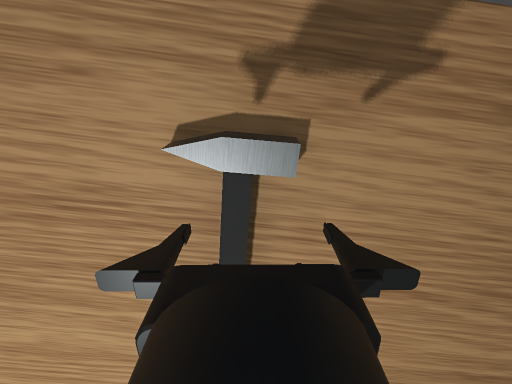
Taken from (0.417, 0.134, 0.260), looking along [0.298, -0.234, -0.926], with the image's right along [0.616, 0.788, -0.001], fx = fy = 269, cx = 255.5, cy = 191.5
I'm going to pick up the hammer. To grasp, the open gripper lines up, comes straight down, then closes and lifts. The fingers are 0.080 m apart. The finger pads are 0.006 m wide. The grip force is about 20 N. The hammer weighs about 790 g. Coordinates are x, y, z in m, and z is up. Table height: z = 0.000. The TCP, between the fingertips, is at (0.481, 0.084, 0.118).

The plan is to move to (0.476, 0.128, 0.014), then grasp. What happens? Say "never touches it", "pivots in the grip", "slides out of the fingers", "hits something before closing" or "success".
hits something before closing

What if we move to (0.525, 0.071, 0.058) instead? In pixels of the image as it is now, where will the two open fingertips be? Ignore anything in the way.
(229, 236) and (321, 235)

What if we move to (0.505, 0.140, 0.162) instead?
(300, 248) and (487, 247)

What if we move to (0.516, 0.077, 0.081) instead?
(225, 239) and (329, 239)

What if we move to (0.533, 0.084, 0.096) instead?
(246, 262) and (355, 261)

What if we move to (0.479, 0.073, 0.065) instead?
(193, 201) and (294, 200)

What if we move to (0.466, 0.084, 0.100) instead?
(180, 197) and (304, 196)

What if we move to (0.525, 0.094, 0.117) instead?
(249, 265) and (372, 265)

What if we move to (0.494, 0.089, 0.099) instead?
(214, 223) and (332, 223)
